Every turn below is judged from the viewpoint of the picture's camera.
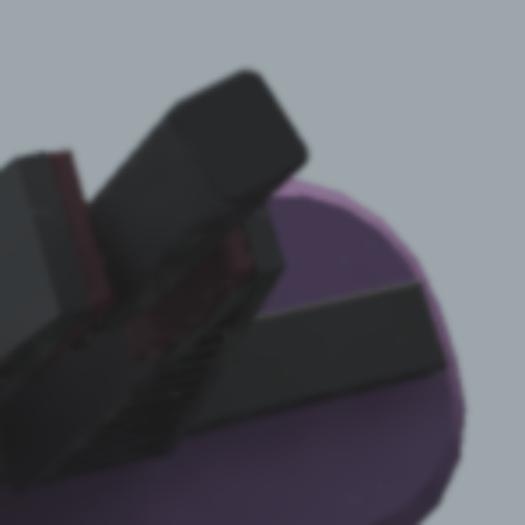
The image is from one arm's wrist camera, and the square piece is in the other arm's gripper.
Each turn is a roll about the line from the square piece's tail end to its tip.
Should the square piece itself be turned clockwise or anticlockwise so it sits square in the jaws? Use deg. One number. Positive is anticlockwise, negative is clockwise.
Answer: -17
